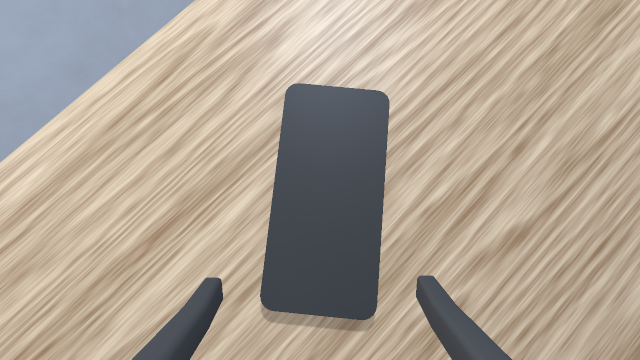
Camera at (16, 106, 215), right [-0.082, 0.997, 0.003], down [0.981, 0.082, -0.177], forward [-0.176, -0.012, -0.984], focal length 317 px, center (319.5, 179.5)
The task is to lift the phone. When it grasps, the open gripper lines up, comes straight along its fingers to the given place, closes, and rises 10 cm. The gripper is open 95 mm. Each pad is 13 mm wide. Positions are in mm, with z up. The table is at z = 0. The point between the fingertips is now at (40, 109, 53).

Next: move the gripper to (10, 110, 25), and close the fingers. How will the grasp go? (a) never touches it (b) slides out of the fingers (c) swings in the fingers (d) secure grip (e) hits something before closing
a
